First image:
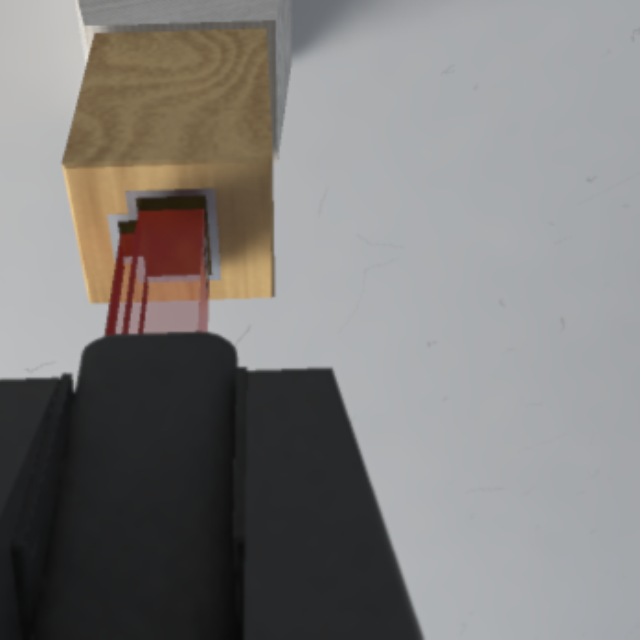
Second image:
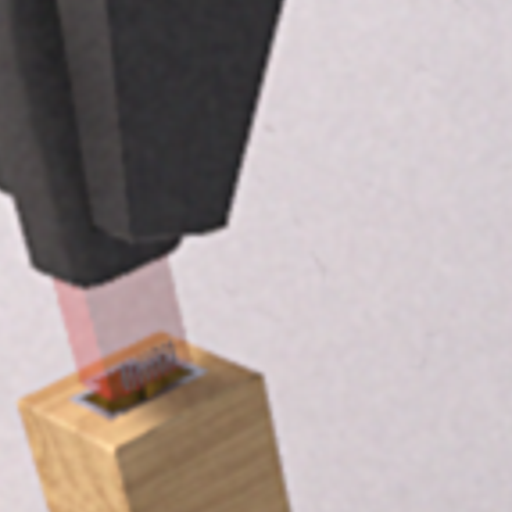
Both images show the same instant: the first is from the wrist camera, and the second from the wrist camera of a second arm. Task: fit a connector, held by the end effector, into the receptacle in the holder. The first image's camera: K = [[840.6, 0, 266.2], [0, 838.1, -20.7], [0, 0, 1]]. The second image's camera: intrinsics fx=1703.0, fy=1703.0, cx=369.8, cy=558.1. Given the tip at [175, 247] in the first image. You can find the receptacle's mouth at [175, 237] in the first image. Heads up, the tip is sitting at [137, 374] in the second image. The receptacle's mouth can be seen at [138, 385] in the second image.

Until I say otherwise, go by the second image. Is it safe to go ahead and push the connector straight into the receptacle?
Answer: Yes. It's lined up and straight, so slide it straight in.
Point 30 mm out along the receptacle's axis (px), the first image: [149, 546]
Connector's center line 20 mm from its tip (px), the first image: [159, 435]
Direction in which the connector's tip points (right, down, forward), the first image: [-0.03, -0.53, 0.85]
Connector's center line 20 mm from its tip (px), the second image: [97, 216]
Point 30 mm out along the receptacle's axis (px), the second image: [78, 143]
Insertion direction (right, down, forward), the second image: [0.14, 0.82, 0.55]
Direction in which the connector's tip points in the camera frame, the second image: [0.15, 0.82, 0.55]
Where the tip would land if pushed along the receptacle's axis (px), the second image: [139, 385]
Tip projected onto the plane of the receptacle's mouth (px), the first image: [176, 236]
